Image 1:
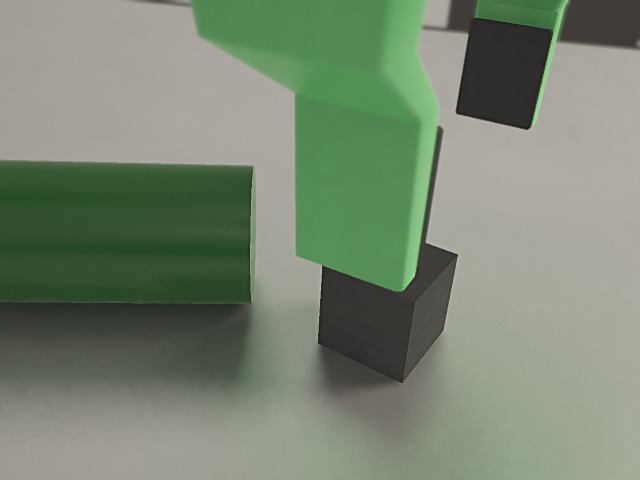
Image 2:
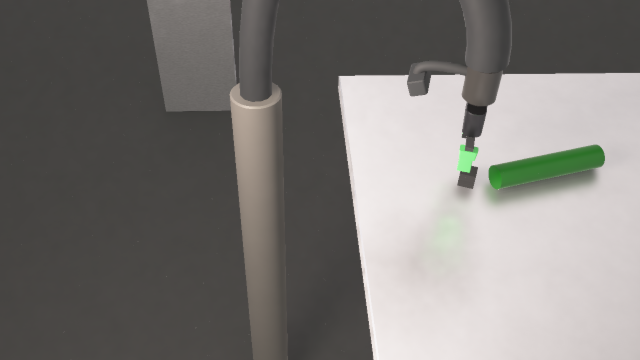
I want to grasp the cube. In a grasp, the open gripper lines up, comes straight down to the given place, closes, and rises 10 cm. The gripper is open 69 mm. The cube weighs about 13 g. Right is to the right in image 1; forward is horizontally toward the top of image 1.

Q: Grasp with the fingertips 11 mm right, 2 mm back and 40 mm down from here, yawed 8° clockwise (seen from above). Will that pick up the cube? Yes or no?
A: No
